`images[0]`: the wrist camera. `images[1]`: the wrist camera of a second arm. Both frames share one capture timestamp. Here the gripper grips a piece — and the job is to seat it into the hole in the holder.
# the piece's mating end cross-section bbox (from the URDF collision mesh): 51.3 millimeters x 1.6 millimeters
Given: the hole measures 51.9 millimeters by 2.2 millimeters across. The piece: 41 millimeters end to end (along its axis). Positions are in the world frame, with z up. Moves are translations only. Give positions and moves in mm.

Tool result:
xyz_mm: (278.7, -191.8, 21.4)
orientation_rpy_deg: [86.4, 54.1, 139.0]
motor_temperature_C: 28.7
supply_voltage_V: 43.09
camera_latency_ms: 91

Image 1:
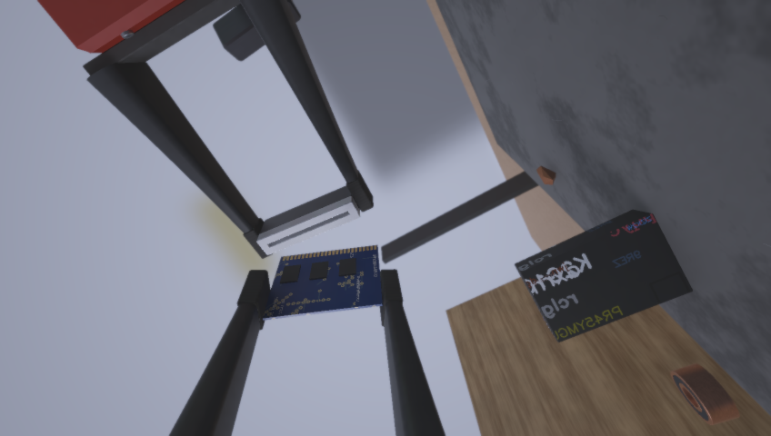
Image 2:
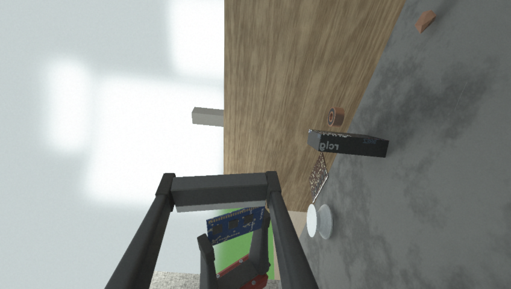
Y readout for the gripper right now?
-191.8 mm
